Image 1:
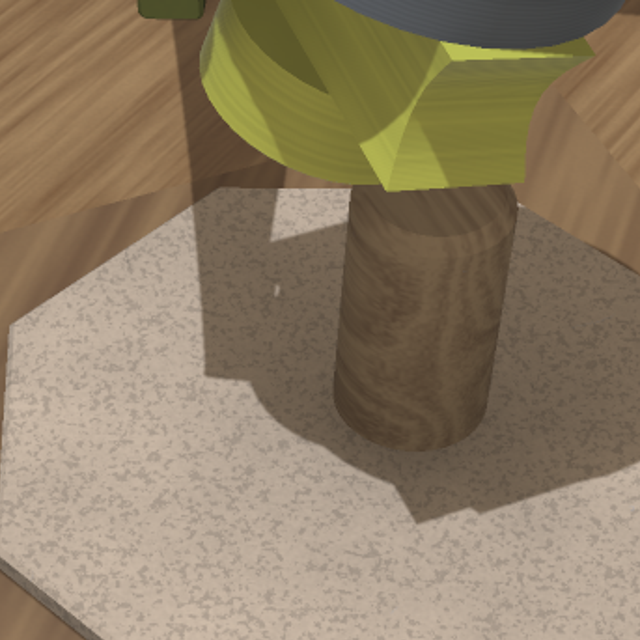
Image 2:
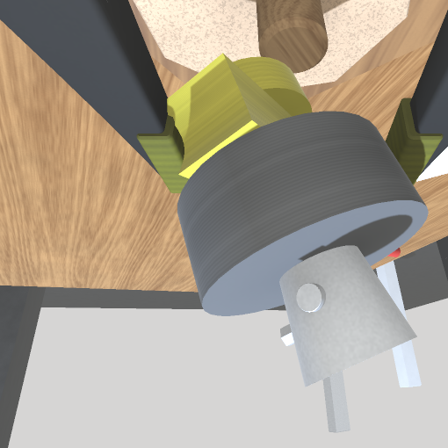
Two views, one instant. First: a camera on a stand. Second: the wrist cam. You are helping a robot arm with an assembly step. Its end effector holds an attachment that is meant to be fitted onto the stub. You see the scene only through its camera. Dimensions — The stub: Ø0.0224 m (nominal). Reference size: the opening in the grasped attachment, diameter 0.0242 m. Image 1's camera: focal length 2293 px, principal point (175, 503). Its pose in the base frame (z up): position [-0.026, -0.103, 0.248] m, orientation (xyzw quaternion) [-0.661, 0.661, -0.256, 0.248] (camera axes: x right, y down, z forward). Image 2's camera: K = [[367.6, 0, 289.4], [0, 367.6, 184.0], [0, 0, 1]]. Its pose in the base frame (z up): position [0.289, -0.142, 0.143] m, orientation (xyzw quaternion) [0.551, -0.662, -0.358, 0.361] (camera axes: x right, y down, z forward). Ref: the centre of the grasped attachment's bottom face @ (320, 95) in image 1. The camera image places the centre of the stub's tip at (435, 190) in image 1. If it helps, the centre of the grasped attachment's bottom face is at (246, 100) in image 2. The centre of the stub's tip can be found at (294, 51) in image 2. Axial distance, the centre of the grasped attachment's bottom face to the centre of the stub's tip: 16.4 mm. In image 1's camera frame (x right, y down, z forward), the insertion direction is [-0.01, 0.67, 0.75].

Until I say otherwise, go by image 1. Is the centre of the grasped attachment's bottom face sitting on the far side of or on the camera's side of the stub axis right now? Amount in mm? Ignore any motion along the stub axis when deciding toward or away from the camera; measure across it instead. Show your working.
Image 1: leading end at (320, 95), stub at (435, 190)
Image 2: leading end at (246, 100), stub at (294, 51)
Let g be the gap along the axis, d the offset away from image 1's camera, and s the offset to the right in image 1
s ≈ -15.9 mm
In image 1 it looks 10.2 mm out along the axis: 0.76 g + 0.64 d + 0.02 s = 10.2
In image 2 it looks 11.8 mm out along the axis: 0.66 g - 0.75 d + 0.08 s = 11.8
Solving: g = 16.4 mm, d = -3.0 mm
=> camera's side, 3.0 mm

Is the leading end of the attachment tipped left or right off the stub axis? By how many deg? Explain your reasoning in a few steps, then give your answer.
Leading end at (320, 95)
10 mm back along its center line: (348, 35)
If it were straight, that would be at (325, 30)
The difference has a component of 23.1 px right
At about 8.12 px/mm, that's 23.1 / 8.12 = 2.8 mm
Its back end leans asin(2.8 / 10) = 16° that way, so its leading end points left
=> left, 16°

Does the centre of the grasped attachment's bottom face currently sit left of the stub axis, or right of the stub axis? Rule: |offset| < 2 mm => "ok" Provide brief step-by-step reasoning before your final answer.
Leading end at (320, 95), stub at (435, 190)
Gap along the axis ≈ 16.4 mm
Pushed straight on, it lands at (313, 194)
Its miss has a component of 120.8 px left
Scale that way ≈ 7.6 px/mm
Offset = 120.8 / 7.6 = 15.9 mm
=> left
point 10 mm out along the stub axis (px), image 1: (442, 130)
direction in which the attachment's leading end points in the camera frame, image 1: [-0.29, 0.62, 0.73]
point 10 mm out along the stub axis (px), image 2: (297, 74)
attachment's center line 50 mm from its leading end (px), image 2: (311, 247)
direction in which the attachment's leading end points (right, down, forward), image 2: [-0.36, -0.81, 0.46]
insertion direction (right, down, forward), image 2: [-0.08, -0.87, 0.48]
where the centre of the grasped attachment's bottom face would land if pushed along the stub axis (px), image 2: (245, 62)
